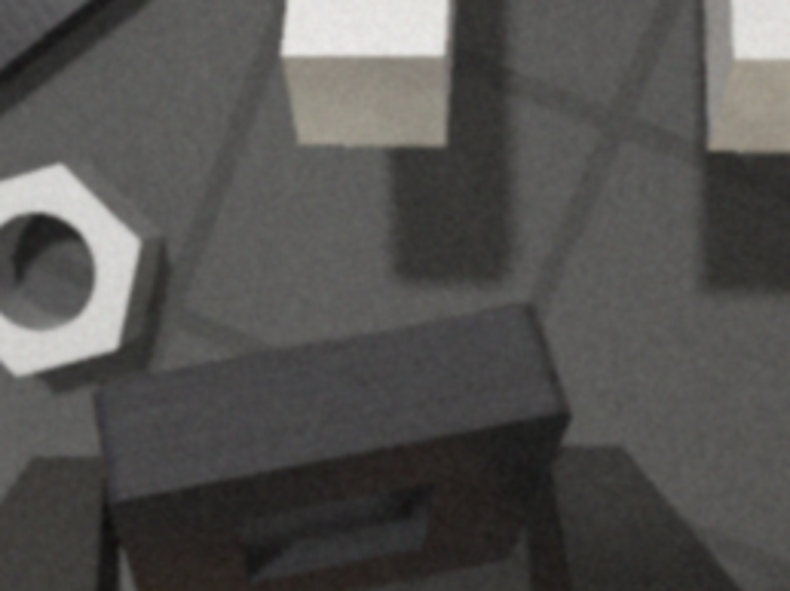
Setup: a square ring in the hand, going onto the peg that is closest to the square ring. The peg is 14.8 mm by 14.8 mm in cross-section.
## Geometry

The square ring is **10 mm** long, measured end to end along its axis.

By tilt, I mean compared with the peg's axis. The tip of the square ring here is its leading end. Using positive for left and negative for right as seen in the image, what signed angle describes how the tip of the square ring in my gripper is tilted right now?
18°

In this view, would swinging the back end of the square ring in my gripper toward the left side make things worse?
No

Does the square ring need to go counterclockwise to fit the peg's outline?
Yes

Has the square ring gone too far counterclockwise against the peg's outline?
No

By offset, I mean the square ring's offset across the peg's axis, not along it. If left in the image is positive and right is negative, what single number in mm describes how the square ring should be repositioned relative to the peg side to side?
-2.2 mm

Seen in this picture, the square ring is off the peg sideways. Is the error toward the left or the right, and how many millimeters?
Toward the left, 2.2 mm

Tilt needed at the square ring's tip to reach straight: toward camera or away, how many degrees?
Toward, 2°

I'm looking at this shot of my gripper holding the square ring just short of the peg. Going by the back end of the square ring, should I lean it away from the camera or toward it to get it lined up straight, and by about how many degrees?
Away from the camera, 2°
